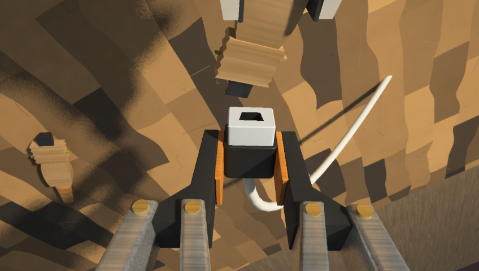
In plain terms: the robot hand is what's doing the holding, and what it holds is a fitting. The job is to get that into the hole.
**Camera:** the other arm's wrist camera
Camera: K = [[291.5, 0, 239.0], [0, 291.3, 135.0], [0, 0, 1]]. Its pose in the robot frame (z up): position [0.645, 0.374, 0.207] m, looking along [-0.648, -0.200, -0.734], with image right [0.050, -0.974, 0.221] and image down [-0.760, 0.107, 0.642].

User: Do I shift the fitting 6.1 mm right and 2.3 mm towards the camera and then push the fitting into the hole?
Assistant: No. Swing the fitting's back end 16.8° left and 12.9° away from the camera, pivoting on its tip. Turn it 7.4° clockwise, as seen from its back end. Then make that move, and guide it straight in.
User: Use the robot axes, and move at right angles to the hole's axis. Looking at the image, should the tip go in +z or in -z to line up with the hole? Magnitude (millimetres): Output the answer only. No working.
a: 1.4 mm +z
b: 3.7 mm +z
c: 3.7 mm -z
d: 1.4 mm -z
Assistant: b
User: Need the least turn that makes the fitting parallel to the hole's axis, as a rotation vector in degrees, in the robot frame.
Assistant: [1, 16, 13]
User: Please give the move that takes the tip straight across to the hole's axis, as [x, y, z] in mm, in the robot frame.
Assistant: [0.3, -5.3, 3.7]
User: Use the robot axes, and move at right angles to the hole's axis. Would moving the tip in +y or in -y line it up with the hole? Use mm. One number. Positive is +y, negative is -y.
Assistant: -5.3
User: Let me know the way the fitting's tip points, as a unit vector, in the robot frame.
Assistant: [-0.95, 0.22, -0.21]
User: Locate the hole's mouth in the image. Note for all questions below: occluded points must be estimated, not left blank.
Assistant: (251, 116)
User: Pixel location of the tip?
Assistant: (235, 91)
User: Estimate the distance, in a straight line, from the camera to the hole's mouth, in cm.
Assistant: 10.8 cm
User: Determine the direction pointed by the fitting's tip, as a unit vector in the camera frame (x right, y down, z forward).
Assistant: [-0.30, 0.61, 0.73]
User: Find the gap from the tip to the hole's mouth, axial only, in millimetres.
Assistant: 8.8 mm
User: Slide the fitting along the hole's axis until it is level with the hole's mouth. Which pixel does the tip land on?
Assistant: (234, 112)
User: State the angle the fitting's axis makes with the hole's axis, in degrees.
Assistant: 21.1°
